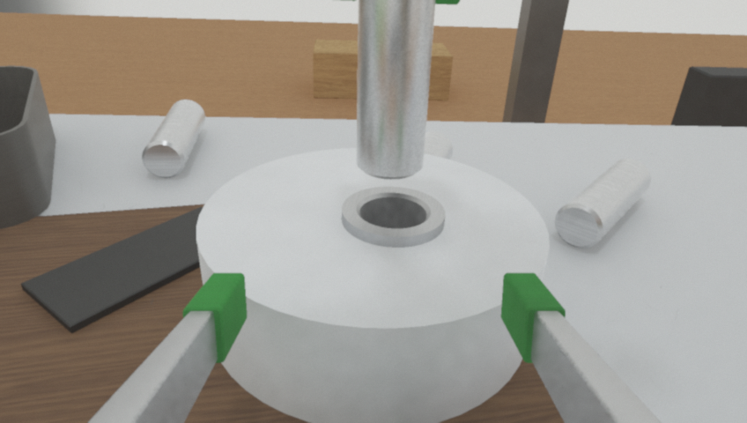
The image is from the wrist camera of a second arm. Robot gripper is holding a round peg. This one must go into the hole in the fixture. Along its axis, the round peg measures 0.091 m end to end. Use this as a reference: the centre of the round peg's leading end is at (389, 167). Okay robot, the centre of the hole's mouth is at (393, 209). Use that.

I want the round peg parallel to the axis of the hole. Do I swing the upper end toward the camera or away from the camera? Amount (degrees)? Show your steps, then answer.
Lower end at (389, 167)
50 mm back along its center line: (395, 42)
If it were straight, that would be at (396, 42)
The difference has a component of 0.5 px away from the camera
At about 0.57 px/mm, that's 0.5 / 0.57 = 0.9 mm
Its upper end leans asin(0.9 / 50) = 1° that way, so its lower end points toward the camera
Answer: toward, 1°
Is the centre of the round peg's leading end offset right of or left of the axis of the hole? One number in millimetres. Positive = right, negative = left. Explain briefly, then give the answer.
Lower end at (389, 167), hole at (393, 209)
Gap along the axis ≈ 18.6 mm
Pushed straight in, it lands at (387, 207)
Its miss has a component of 6.4 px left
Scale that way ≈ 2.35 px/mm
Offset = 6.4 / 2.35 = 2.7 mm
Answer: -2.7
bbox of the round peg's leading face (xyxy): [361, 156, 417, 179]
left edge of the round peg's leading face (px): (361, 166)
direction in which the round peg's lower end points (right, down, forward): [-0.03, 0.88, 0.47]
